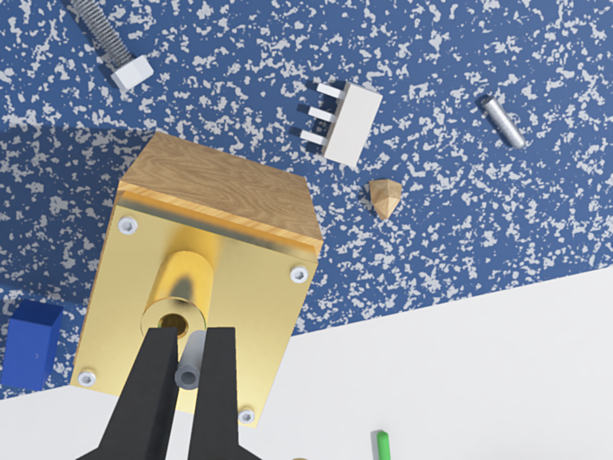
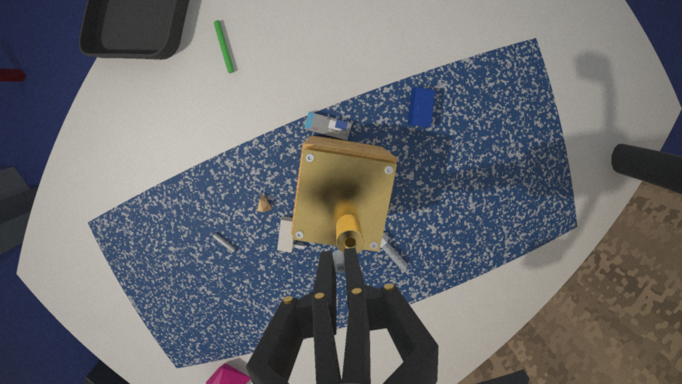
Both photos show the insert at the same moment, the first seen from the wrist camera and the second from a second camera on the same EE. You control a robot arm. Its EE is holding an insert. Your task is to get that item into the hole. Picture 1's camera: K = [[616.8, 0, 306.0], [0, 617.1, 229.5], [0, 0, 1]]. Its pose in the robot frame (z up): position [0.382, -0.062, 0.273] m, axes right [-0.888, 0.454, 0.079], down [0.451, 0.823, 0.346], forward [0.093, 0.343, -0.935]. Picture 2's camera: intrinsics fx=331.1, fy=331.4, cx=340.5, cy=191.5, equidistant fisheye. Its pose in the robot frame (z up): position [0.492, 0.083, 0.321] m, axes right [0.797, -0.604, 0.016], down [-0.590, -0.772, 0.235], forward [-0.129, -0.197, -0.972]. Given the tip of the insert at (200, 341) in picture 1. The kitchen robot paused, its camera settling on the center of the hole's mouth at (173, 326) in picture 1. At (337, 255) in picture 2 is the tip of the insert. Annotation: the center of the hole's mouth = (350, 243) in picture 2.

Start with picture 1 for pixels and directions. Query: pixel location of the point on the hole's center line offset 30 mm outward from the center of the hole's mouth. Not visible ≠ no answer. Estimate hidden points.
(158, 385)
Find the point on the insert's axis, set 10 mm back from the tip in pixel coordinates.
(194, 359)
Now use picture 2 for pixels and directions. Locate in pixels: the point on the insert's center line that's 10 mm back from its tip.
(339, 261)
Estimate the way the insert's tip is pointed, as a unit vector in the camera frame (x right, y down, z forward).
[-0.10, -0.26, 0.96]
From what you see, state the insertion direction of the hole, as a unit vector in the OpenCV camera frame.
[-0.02, -0.24, 0.97]
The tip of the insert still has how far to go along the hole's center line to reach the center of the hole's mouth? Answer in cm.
1.23 cm
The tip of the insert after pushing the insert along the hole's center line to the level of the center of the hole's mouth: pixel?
(337, 247)
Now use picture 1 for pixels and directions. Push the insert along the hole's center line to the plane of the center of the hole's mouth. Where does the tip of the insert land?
(204, 320)
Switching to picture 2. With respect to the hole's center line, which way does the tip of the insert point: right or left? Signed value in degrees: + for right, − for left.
-5
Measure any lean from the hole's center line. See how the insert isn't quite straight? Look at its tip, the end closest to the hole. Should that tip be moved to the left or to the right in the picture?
Right
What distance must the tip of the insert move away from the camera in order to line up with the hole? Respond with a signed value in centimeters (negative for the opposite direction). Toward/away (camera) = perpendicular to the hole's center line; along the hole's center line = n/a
-0.28
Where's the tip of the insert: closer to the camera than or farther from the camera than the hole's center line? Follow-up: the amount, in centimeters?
0.28 cm farther
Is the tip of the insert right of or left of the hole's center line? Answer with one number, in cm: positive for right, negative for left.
-0.90
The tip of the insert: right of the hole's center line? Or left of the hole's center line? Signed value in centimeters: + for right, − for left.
-0.90
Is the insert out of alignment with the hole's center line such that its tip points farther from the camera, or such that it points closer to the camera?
closer
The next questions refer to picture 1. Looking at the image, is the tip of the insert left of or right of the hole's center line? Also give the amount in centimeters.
0.85 cm right
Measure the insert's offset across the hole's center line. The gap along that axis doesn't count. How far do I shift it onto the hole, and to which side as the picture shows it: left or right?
8.5 mm to the left
